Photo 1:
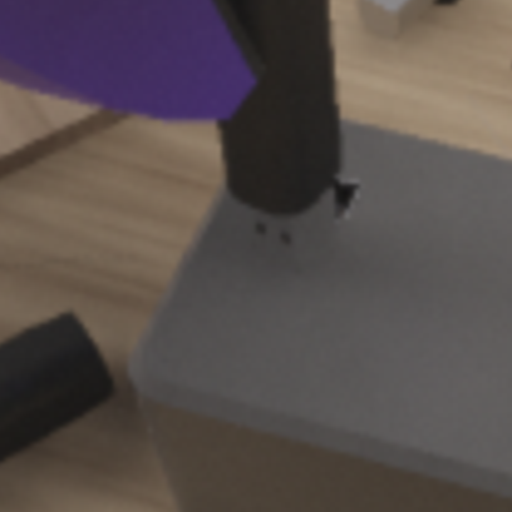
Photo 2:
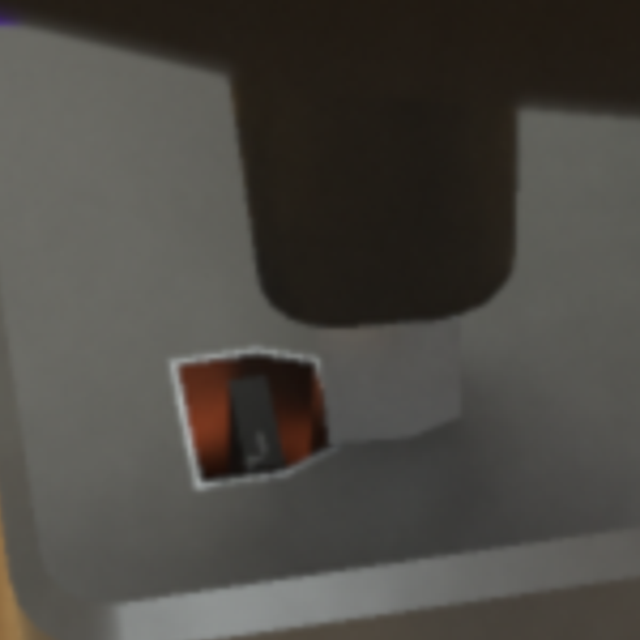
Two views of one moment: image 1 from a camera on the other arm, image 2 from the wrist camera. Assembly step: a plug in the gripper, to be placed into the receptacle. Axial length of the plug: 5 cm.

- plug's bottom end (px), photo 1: x=294, y=246
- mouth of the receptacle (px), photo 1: x=316, y=200
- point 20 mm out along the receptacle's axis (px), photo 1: x=297, y=93
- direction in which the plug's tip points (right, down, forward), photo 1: [-0.06, 0.65, 0.76]
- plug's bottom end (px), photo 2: x=392, y=383
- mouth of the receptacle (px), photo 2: x=256, y=413
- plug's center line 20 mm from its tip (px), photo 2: x=377, y=134
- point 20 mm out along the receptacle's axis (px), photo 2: x=262, y=161
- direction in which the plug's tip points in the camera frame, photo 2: [0.18, 0.49, 0.85]
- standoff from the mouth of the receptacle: 0.6 mm
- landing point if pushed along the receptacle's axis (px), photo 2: x=391, y=389
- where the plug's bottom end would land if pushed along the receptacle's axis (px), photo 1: x=294, y=249
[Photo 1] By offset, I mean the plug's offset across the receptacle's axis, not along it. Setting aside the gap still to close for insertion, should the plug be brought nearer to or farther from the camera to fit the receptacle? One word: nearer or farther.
farther
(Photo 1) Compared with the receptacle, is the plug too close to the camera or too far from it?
Too close
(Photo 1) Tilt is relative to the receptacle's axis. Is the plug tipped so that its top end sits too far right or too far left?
right
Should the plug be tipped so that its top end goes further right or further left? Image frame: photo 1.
left
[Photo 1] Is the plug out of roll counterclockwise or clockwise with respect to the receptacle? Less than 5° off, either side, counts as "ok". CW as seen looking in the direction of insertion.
clockwise
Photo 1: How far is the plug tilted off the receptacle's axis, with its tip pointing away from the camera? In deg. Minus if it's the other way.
-6
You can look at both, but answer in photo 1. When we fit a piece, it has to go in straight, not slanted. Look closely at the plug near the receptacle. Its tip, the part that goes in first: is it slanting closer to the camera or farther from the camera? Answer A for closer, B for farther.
A
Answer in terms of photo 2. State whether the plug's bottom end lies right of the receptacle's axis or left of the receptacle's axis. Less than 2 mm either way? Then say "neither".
right
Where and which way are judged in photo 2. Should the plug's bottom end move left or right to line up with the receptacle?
left
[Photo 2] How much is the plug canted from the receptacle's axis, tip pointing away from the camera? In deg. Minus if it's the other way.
+2
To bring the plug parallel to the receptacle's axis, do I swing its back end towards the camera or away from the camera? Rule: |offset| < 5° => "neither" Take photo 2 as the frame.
neither
